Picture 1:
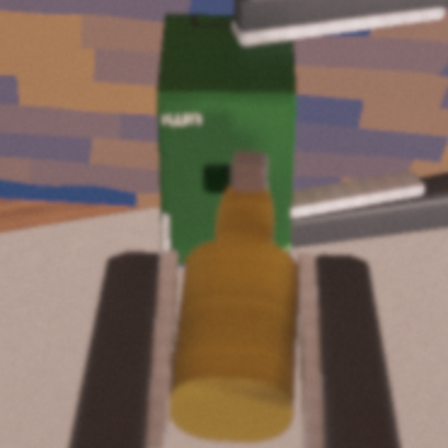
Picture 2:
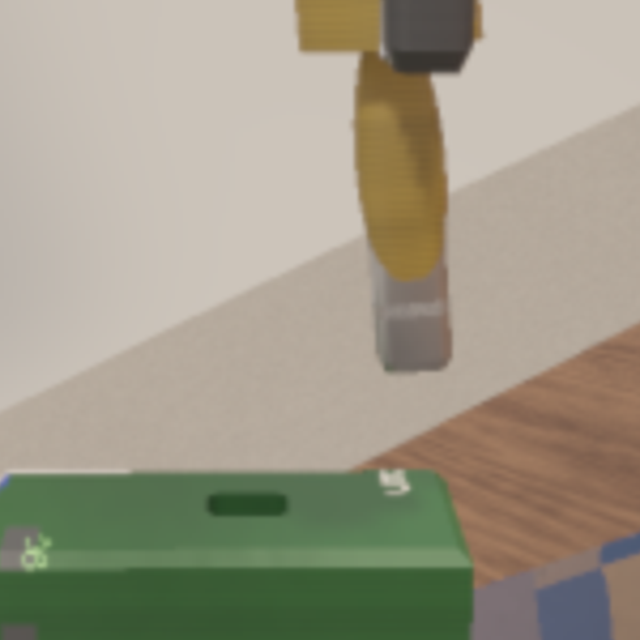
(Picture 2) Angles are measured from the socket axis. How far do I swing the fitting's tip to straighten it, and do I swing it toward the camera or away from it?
3°, away from the camera
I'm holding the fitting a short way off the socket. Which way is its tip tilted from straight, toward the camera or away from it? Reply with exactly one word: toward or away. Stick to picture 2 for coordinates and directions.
toward
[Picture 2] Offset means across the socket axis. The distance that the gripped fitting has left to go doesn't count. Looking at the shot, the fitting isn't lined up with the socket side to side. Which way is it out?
Right
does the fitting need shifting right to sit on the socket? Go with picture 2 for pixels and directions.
no
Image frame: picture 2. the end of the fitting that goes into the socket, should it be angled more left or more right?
left
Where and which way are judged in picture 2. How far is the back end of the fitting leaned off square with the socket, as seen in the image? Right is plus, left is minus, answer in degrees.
-5°
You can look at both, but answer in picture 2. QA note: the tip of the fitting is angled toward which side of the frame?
Right
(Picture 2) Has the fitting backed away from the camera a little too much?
No
